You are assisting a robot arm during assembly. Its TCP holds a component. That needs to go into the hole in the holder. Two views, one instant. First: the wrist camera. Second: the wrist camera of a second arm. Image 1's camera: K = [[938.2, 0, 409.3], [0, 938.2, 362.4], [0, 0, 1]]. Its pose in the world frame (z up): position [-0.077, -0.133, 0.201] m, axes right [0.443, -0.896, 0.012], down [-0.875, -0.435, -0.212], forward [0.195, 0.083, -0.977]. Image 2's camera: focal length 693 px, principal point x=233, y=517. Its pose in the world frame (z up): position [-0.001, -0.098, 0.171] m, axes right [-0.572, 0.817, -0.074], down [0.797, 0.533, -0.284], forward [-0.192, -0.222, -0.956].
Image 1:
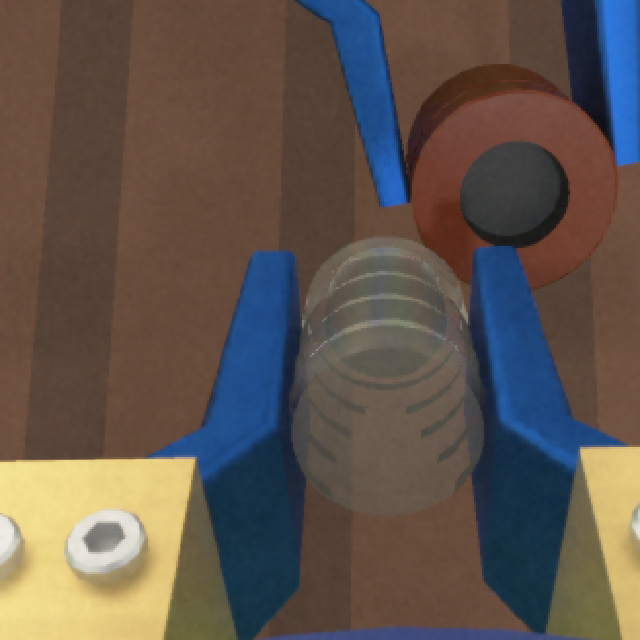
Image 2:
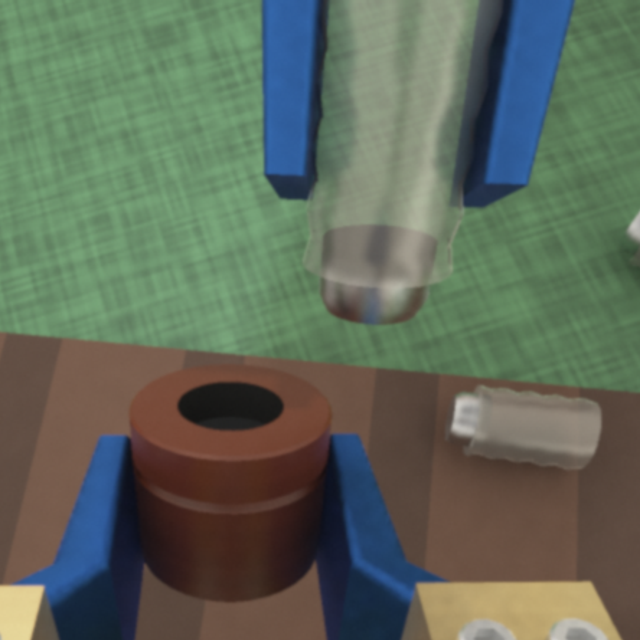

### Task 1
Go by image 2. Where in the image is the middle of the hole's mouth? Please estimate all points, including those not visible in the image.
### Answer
x=230, y=404
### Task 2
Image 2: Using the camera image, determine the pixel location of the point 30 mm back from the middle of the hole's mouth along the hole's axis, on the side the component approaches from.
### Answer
x=232, y=144
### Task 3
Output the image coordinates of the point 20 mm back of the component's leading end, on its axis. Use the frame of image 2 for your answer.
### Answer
x=393, y=130
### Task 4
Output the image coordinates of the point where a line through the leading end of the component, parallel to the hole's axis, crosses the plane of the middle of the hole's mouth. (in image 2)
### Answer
x=360, y=384
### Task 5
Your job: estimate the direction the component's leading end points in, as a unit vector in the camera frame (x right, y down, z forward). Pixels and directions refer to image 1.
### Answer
[-0.03, -0.42, 0.91]
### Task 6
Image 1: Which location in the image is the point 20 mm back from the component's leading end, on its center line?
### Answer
x=386, y=367
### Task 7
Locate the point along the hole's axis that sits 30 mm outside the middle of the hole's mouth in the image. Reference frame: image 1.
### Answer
x=556, y=277
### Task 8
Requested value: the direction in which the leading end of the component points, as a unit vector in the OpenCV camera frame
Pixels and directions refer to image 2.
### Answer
[-0.01, 0.80, 0.59]
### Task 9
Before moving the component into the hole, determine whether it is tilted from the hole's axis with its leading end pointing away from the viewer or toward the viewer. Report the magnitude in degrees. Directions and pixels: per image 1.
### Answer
0°
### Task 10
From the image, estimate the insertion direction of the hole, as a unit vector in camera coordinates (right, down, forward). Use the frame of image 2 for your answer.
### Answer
[-0.01, 0.80, 0.59]
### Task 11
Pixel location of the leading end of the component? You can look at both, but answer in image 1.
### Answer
x=385, y=295
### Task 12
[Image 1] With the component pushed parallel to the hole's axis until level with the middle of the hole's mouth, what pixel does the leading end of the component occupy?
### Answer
x=384, y=266
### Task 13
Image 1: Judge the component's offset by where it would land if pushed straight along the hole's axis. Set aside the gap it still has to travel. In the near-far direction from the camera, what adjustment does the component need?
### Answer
Move it nearer the camera.
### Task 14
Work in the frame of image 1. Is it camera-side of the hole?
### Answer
No.
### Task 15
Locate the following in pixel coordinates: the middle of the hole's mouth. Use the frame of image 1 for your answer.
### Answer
x=514, y=196
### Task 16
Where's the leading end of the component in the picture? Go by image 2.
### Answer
x=370, y=308
